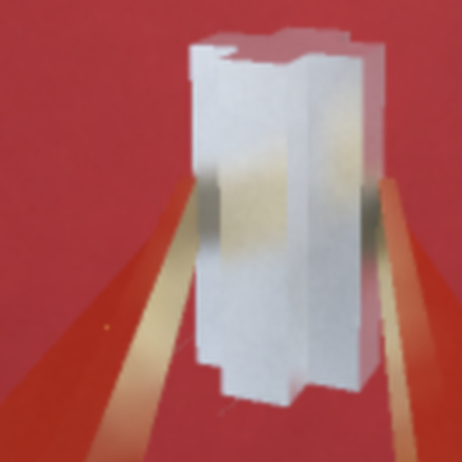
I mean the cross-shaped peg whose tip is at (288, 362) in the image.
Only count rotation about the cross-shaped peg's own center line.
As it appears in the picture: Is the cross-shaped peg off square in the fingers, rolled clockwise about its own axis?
yes
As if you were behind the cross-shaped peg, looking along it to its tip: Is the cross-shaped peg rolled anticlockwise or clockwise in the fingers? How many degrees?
20° clockwise
